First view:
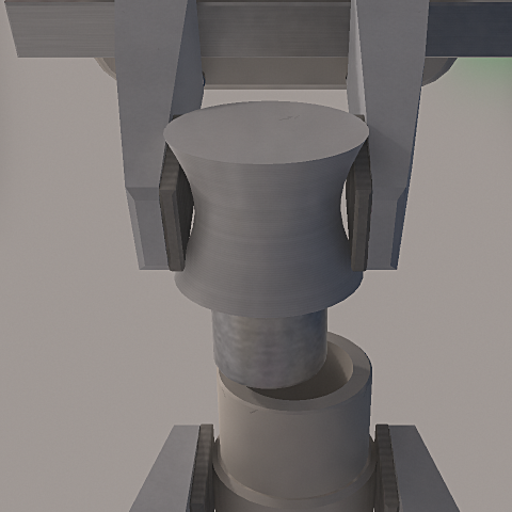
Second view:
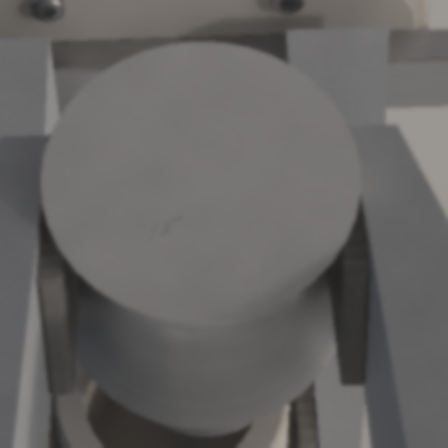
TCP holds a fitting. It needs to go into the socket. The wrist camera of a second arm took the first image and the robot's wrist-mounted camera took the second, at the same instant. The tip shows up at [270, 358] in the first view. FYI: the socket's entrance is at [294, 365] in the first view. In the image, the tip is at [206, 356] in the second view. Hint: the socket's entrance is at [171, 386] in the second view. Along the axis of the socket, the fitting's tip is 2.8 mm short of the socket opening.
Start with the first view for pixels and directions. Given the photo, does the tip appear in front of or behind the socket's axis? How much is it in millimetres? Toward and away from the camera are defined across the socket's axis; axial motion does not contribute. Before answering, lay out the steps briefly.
The first view: tip at [270, 358], socket at [294, 365]
The second view: tip at [206, 356], socket at [171, 386]
Let g be the gap along the axis, d the offset away from the first view's camera, and s the offset to the right in the first view
s ≈ -3.9 mm
In the first view it looks 1.2 mm out along the axis: 0.84 g + 0.55 d + 0.01 s = 1.2
In the second view it looks 2.7 mm out along the axis: 0.4 g - 0.92 d + 0.03 s = 2.7
Solving: g = 2.7 mm, d = -1.9 mm
So: 1.9 mm in front
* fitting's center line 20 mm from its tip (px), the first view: [268, 245]
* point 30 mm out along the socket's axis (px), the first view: [294, 196]
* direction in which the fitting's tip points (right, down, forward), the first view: [0.00, 0.89, 0.46]
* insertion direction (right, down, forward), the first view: [0.00, 0.89, 0.46]
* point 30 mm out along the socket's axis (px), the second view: [161, 252]
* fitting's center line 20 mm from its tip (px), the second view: [203, 268]
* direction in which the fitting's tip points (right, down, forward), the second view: [0.02, 0.67, 0.74]
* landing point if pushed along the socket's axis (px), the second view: [206, 367]
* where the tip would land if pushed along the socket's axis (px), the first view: [270, 372]
